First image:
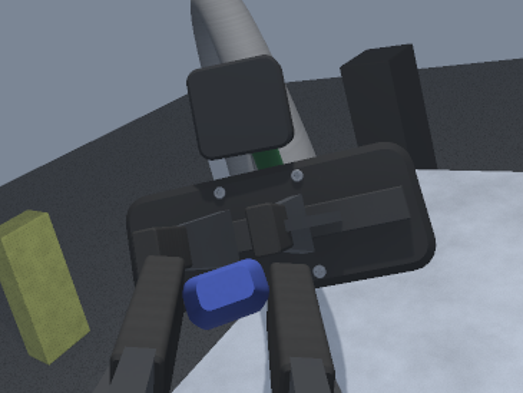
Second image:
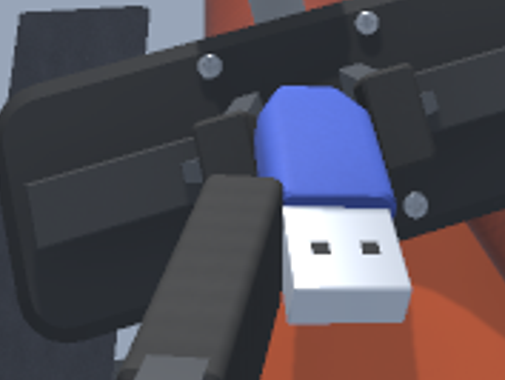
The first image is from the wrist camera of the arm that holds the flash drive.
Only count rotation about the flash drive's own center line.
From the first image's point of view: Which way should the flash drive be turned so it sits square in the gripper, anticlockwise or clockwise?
clockwise
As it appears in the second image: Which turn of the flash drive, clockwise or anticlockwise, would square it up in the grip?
anticlockwise
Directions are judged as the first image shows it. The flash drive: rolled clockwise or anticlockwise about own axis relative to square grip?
anticlockwise
